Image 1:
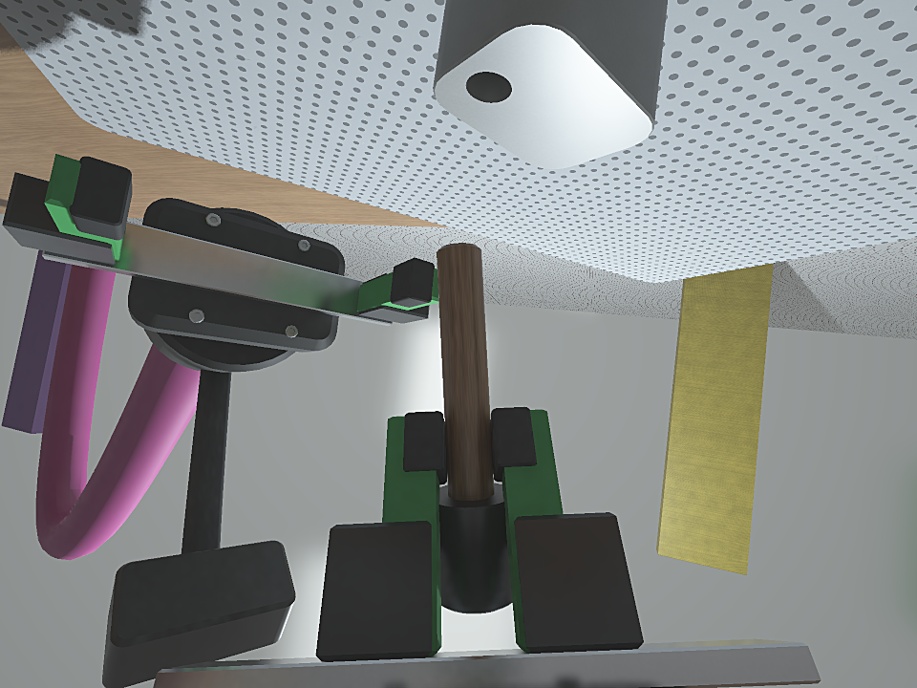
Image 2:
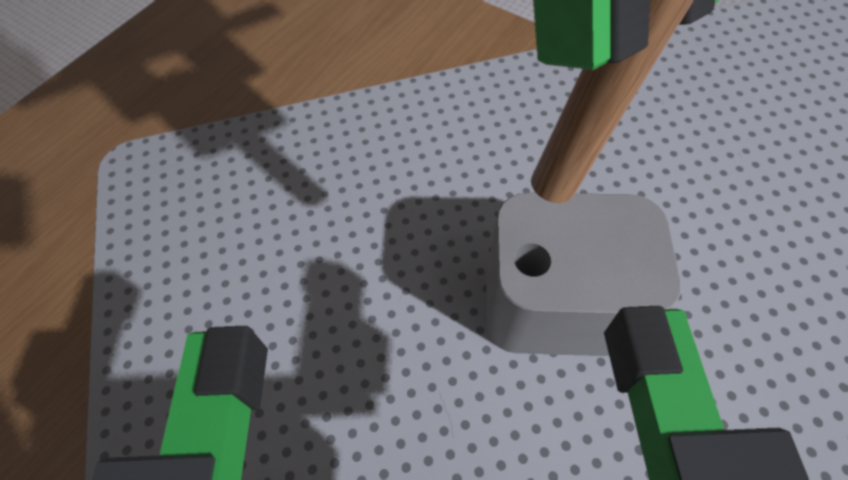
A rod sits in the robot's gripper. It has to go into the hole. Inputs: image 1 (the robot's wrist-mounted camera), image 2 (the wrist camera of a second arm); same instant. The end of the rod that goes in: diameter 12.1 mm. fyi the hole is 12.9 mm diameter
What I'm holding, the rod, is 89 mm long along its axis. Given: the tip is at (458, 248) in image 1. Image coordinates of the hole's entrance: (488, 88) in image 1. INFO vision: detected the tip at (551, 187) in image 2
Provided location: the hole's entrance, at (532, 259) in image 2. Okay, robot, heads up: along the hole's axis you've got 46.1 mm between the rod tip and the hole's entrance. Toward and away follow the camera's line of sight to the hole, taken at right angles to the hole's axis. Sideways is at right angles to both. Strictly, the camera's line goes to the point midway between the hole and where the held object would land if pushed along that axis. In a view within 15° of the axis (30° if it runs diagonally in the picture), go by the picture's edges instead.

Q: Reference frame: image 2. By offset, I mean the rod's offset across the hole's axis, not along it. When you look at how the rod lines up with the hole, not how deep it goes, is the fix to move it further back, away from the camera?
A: Yes

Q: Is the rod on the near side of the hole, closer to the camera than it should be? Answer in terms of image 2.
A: Yes

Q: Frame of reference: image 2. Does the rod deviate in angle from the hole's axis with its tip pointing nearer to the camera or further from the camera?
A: nearer

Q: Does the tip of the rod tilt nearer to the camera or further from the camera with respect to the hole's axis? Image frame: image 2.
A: nearer

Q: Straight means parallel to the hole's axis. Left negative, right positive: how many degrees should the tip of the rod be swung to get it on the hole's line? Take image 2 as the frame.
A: 7°

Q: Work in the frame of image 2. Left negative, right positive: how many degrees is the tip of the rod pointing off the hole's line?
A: -7°

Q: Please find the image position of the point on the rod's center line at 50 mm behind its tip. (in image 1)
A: (468, 436)

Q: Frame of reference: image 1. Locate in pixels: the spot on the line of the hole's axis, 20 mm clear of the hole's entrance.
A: (479, 157)

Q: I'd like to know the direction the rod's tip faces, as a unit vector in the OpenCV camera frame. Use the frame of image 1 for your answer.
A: [-0.05, -1.00, 0.05]

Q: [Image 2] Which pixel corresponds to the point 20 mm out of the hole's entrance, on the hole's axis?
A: (542, 232)

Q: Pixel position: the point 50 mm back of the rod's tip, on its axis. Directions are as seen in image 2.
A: (645, 13)

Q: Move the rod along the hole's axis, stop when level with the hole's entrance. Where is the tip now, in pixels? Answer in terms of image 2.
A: (526, 261)

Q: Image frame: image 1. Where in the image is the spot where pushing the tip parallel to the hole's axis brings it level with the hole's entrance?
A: (481, 85)

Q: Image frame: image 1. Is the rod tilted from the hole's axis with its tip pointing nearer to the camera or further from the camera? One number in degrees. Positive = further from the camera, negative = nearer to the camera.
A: -1

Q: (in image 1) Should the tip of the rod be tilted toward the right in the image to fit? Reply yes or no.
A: yes

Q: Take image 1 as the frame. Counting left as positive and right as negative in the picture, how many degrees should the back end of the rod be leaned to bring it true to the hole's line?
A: 11°
